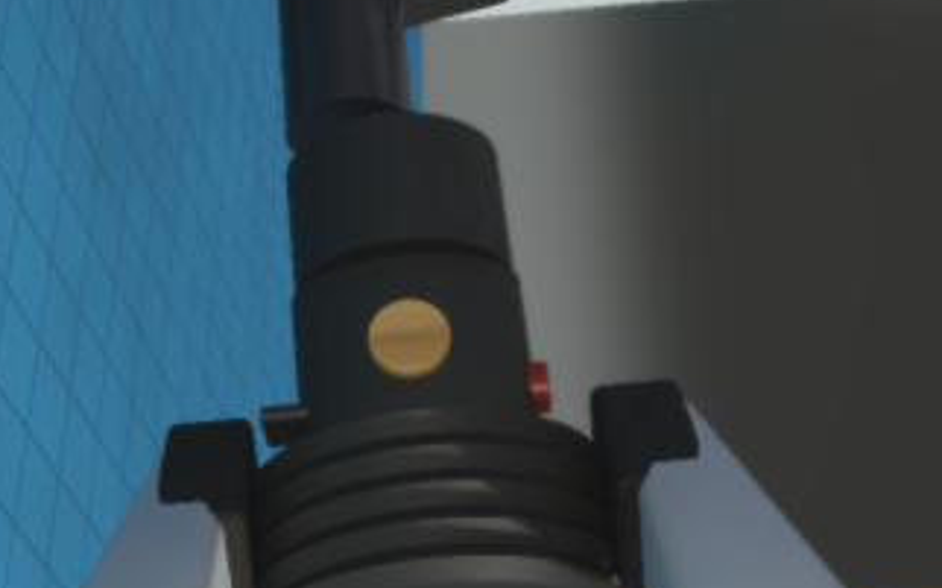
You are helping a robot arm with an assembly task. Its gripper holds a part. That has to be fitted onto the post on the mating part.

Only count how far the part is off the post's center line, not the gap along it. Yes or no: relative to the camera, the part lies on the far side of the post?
No
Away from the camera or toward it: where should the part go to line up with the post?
Away from it
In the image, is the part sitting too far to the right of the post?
Yes
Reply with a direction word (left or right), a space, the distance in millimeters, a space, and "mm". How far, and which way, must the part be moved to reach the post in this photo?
left 3.7 mm
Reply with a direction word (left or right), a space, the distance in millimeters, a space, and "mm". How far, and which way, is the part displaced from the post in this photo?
right 3.7 mm
